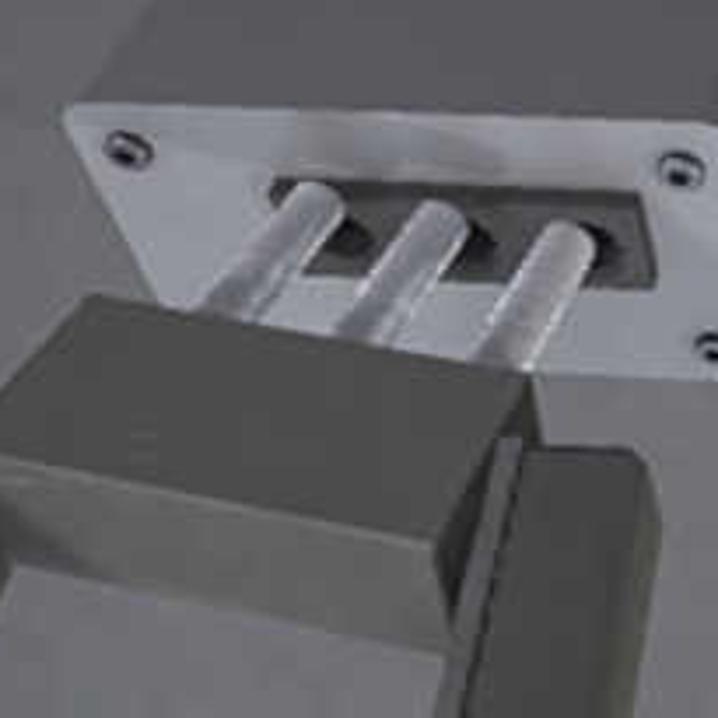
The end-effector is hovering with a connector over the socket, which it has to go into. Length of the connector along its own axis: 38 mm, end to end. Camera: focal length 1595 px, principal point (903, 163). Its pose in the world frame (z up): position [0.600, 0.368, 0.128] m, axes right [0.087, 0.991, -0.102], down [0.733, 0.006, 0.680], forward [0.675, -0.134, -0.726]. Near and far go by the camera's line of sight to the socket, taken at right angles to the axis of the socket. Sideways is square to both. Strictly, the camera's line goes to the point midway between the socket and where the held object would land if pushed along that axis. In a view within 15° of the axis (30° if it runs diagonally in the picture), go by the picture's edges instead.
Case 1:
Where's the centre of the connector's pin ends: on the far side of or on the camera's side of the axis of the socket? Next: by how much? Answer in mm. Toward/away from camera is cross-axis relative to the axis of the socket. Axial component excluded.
camera's side, 6.1 mm

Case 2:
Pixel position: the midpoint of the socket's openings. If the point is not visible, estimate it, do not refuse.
(461, 246)

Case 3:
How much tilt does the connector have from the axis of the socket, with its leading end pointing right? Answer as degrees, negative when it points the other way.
9

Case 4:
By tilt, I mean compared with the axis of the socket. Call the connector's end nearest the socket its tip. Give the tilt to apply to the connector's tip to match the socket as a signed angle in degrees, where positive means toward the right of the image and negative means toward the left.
-9°

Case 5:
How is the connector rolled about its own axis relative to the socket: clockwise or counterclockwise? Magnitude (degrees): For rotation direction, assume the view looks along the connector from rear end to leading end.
clockwise, 3°

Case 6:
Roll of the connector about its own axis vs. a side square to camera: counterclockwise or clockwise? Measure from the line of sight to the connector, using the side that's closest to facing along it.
counterclockwise

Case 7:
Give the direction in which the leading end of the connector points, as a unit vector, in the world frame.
[0.10, 0.11, -0.99]

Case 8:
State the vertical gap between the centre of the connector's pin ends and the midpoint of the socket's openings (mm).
3.2 mm

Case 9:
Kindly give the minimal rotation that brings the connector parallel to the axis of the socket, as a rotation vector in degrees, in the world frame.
[-7, 6, 0]

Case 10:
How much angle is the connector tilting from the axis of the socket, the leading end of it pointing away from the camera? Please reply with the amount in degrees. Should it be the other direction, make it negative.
1

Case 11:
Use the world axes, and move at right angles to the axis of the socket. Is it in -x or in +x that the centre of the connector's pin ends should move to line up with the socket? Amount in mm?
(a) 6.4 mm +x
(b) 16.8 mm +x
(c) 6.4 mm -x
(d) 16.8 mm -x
a

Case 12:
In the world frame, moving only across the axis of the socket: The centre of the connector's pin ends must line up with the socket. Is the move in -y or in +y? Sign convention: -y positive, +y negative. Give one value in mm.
1.2

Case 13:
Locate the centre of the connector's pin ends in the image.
(442, 222)

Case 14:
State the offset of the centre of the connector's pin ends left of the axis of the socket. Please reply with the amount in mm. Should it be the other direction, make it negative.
2.4

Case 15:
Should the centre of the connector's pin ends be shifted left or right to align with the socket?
right

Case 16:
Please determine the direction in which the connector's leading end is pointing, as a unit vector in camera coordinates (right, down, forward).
[0.22, -0.60, 0.77]

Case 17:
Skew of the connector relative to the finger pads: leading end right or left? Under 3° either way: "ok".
right

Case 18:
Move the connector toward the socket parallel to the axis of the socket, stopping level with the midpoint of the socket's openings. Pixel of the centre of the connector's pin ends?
(453, 196)
